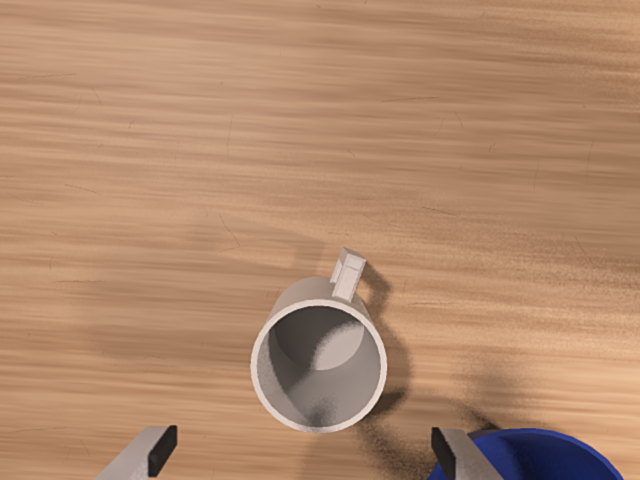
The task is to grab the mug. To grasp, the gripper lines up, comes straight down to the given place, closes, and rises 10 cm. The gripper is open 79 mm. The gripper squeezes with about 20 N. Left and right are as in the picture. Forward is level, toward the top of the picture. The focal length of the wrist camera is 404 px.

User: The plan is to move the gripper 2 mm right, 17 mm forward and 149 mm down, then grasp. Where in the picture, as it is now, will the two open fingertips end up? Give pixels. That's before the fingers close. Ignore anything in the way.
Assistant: (258, 292) and (374, 293)

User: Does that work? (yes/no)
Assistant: yes
